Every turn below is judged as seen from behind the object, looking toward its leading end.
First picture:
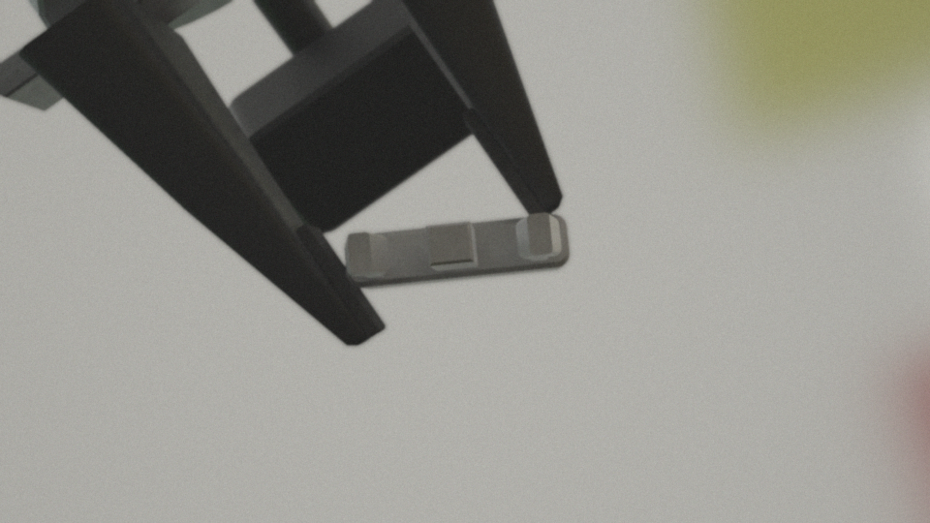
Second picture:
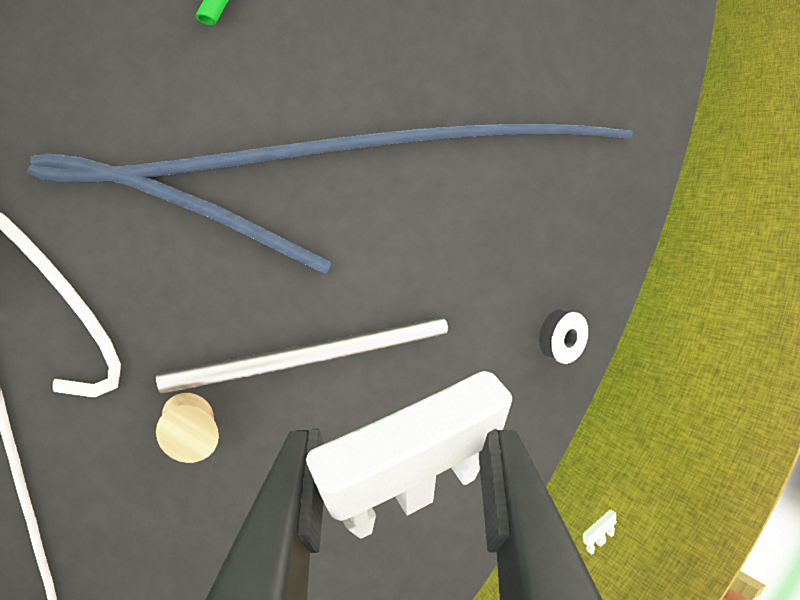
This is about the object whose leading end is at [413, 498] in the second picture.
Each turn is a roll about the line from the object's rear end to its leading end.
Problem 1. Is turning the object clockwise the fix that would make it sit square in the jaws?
yes

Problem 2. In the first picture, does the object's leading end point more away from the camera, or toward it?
toward
